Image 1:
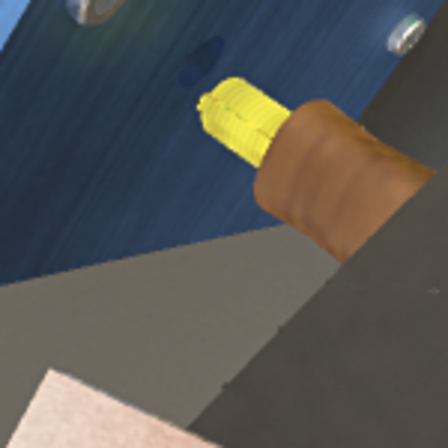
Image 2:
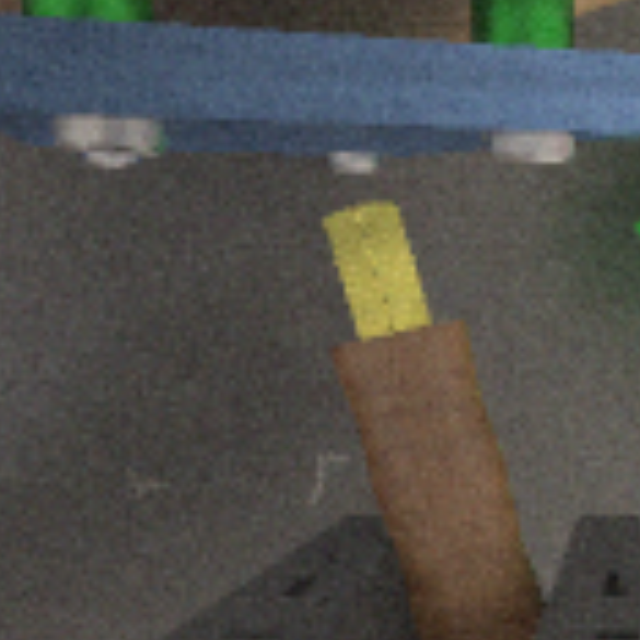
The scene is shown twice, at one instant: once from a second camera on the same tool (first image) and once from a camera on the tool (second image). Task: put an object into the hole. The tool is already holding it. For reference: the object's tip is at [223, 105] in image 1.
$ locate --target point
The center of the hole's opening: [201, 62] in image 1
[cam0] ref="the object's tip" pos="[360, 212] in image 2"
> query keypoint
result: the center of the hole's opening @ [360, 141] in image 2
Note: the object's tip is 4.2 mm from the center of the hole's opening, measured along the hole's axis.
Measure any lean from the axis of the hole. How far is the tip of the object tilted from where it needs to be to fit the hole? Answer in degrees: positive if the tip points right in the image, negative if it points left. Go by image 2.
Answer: -11°
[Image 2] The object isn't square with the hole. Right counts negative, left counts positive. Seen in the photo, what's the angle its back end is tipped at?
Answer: -11°
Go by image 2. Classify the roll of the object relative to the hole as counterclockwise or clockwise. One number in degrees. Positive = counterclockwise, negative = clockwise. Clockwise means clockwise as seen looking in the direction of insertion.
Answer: 0
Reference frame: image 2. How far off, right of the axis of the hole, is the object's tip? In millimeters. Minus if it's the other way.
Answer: 0
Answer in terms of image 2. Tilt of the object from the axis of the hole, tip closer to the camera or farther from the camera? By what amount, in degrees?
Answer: Farther, 11°
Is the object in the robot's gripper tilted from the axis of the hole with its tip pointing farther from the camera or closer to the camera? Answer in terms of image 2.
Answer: Farther
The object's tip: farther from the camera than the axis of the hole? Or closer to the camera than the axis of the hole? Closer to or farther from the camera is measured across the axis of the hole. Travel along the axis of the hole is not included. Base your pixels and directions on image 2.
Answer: Closer
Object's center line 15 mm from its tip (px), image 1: [373, 208]
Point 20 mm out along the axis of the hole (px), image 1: [400, 235]
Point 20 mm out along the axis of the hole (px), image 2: [392, 459]
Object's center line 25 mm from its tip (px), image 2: [476, 599]
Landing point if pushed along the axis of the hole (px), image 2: [353, 140]
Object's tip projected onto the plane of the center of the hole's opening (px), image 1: [184, 69]
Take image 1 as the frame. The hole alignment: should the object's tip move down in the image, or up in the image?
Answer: Up
